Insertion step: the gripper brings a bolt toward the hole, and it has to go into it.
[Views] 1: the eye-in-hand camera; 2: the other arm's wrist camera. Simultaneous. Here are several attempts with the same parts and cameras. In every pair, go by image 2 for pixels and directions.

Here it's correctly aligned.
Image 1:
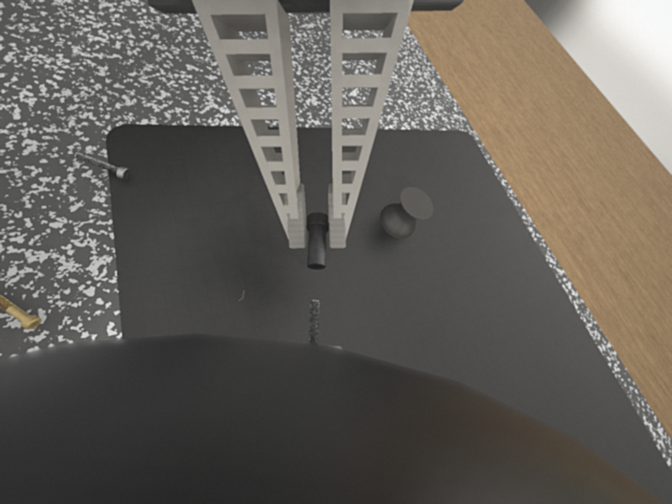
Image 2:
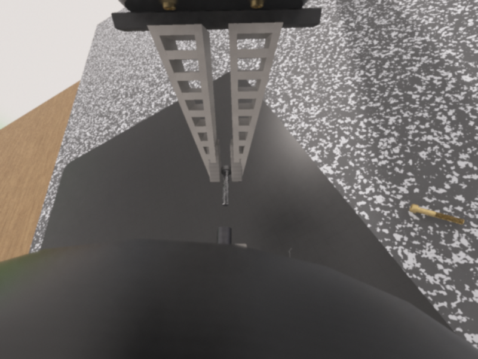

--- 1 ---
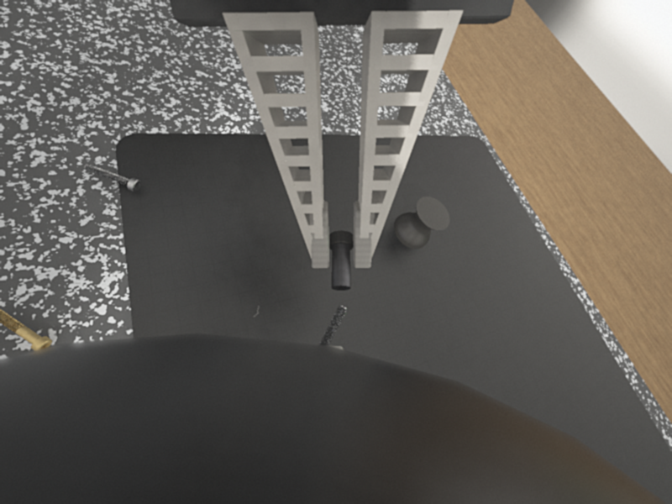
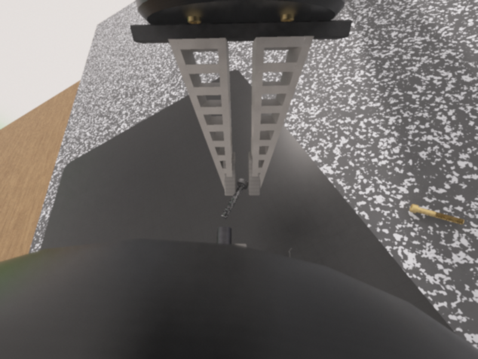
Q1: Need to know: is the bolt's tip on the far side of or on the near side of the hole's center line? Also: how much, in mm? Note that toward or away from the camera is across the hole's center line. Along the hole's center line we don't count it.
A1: 1.6 mm to the far side
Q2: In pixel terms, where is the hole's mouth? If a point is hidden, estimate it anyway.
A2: (224, 228)
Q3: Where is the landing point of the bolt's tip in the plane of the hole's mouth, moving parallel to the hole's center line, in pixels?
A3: (223, 229)
